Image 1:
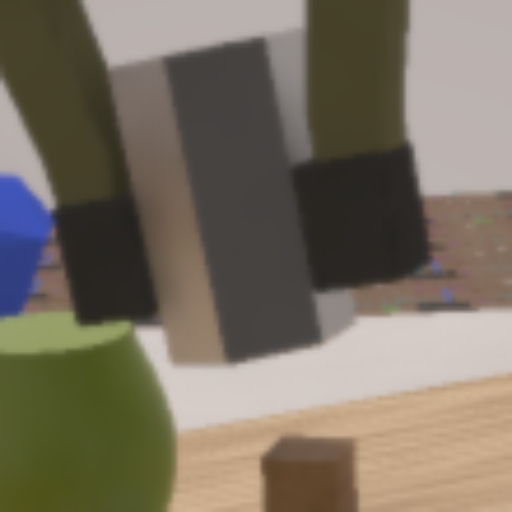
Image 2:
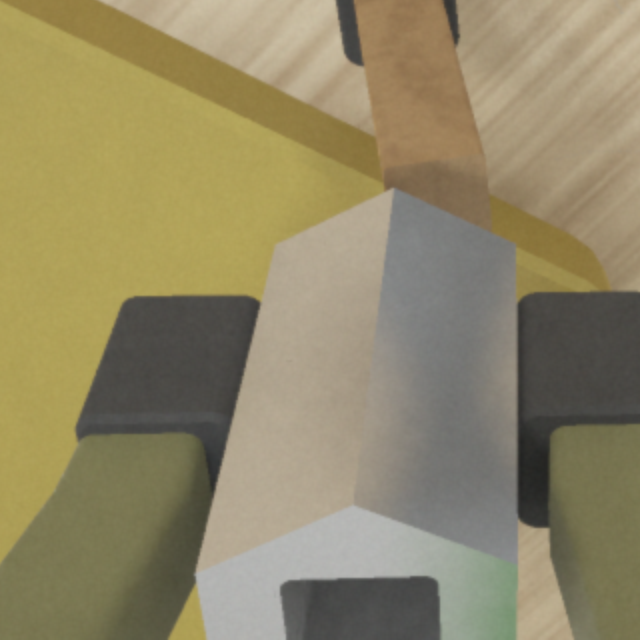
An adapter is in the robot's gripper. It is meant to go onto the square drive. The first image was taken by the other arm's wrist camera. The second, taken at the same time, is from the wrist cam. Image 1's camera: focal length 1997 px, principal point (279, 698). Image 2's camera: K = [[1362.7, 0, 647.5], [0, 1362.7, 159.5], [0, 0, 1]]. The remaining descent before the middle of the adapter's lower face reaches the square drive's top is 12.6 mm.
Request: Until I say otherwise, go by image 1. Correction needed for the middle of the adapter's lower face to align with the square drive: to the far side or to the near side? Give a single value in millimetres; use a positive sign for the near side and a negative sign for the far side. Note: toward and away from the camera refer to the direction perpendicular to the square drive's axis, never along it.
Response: 1.6
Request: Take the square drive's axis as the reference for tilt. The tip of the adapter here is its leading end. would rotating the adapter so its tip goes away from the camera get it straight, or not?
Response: yes
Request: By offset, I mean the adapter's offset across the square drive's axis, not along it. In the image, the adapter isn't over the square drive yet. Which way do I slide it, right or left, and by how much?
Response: Right, 4.7 mm
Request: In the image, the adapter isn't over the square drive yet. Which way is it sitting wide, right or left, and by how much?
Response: Left, 4.7 mm
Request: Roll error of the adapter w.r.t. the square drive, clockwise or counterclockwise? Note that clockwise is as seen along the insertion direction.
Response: clockwise
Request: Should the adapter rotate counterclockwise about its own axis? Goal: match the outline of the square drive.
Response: yes
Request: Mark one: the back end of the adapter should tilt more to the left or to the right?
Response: right
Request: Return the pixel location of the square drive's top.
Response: (308, 448)
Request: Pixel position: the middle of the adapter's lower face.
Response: (264, 345)
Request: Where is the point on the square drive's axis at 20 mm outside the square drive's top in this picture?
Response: (301, 284)
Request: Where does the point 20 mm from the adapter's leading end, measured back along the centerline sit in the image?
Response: (230, 175)
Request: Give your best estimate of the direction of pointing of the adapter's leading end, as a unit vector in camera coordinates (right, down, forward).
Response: [0.19, 0.93, 0.32]
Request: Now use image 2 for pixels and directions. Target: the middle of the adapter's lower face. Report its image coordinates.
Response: (399, 296)
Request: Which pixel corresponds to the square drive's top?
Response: (438, 201)
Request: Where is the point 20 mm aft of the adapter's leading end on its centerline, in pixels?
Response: (381, 466)
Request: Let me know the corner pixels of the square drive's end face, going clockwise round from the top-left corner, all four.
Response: (381, 168), (485, 152), (492, 233), (393, 249)
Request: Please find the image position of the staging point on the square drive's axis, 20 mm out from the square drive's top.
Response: (469, 344)
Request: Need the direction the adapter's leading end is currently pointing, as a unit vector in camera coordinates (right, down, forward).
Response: [-0.08, -0.54, 0.84]
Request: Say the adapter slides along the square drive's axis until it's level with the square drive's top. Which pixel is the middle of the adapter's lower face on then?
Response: (385, 209)
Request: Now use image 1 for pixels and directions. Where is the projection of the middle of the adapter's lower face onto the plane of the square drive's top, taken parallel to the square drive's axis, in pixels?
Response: (269, 446)
